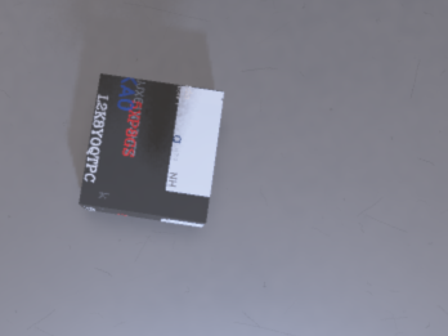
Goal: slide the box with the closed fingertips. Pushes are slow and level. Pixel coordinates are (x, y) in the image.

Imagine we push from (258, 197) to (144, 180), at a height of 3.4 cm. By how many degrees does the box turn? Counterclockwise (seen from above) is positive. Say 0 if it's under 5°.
-32
